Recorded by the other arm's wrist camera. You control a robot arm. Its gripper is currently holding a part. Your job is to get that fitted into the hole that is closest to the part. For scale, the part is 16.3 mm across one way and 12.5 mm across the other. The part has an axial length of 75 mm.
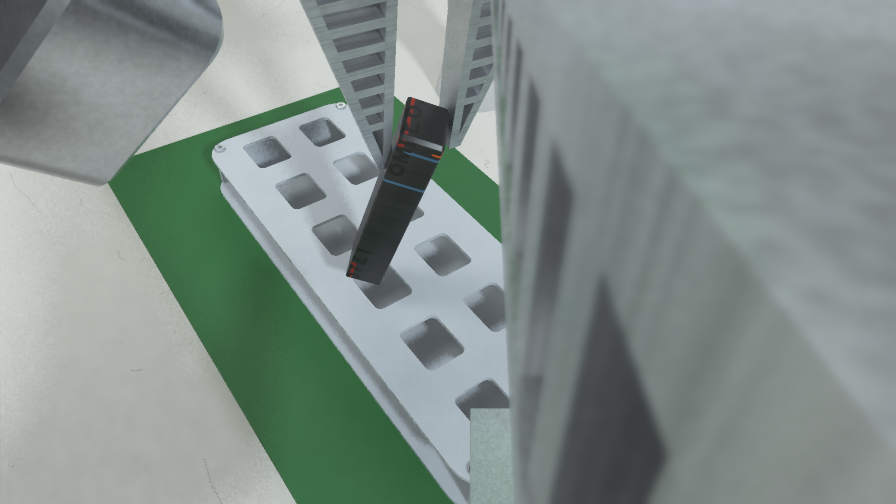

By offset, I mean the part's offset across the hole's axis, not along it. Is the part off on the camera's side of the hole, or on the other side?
the camera's side

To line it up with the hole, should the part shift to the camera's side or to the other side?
the other side

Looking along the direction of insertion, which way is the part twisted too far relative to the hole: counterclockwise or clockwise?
clockwise

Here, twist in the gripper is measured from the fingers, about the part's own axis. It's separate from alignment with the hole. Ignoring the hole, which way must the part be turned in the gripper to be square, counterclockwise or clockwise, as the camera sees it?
It must be turned counterclockwise in the gripper.

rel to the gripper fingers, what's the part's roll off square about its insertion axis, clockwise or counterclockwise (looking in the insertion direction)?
clockwise

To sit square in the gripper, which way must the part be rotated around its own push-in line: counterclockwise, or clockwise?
It must be rotated counterclockwise, by 33 degrees.

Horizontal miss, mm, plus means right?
-5.5 mm

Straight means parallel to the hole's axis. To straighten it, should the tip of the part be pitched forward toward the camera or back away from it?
The tip should be pitched forward toward the camera.

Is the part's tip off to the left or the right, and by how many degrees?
The left, 14°

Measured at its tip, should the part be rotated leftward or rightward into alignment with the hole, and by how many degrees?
Rightward, 14°

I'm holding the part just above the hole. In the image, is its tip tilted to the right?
No
